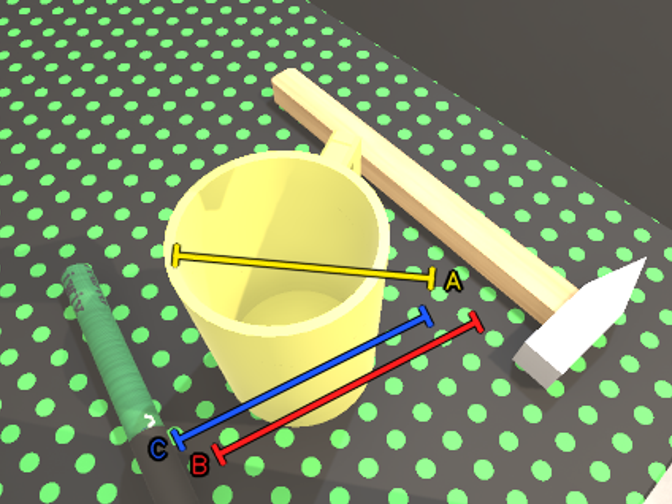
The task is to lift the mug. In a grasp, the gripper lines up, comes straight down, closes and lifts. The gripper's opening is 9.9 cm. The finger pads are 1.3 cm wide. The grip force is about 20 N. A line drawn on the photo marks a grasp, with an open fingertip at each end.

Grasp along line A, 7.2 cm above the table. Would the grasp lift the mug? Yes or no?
Yes
